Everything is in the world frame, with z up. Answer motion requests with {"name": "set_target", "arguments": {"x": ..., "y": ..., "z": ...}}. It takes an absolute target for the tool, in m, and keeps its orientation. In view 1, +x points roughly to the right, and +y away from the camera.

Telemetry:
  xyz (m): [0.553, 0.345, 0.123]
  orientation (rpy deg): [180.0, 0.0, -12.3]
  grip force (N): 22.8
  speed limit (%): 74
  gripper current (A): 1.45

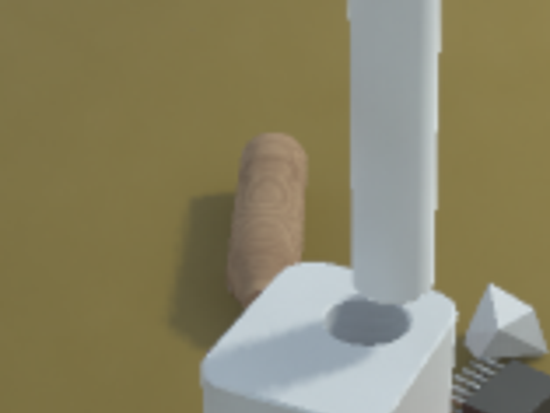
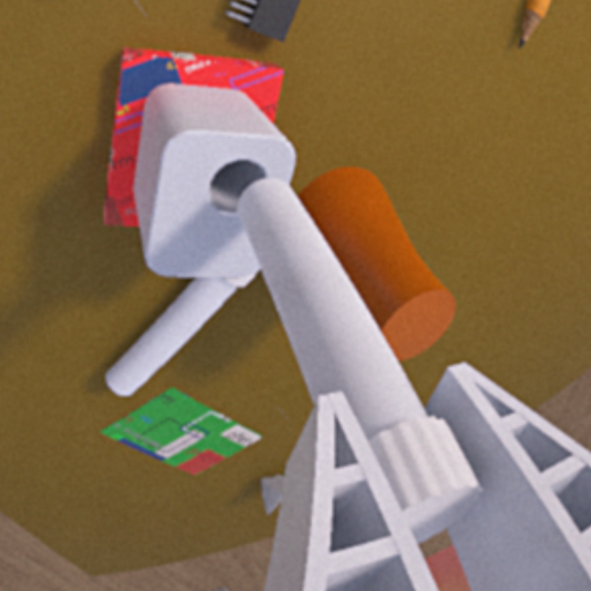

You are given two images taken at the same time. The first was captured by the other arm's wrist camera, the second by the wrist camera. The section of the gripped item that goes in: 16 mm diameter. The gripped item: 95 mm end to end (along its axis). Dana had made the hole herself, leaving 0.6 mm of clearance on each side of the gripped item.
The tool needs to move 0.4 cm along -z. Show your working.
Now at [0.553, 0.345, 0.123]
Move by [0.000, 0.000, -0.004]
x: 0.553 + 0.000 = 0.553
y: 0.345 + 0.000 = 0.345
z: 0.123 - 0.004 = 0.119
So: {"name": "set_target", "arguments": {"x": 0.553, "y": 0.345, "z": 0.119}}
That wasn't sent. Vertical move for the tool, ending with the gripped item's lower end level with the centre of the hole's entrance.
{"name": "set_target", "arguments": {"x": 0.553, "y": 0.345, "z": 0.114}}
